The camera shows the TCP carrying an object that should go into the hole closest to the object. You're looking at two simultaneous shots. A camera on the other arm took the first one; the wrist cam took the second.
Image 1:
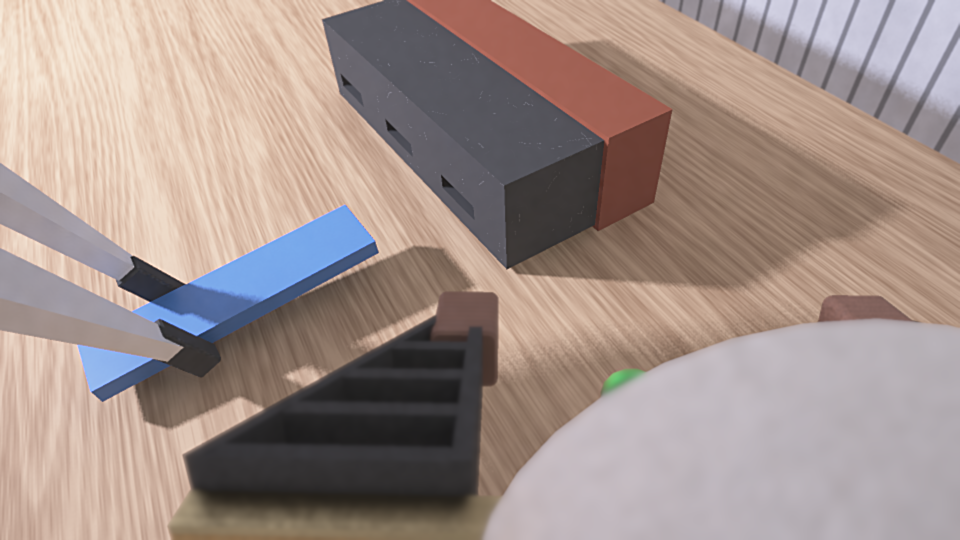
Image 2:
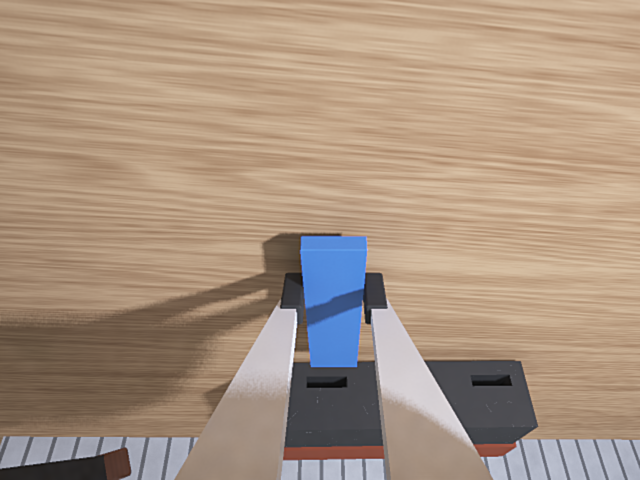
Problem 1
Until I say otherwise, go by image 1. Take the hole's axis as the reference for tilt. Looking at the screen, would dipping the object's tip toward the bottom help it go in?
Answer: Yes
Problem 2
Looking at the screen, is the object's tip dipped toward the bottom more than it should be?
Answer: No
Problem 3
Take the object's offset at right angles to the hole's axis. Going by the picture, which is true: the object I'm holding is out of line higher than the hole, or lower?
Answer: higher
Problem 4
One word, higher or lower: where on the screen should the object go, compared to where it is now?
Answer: lower
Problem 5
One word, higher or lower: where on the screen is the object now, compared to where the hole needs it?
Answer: higher
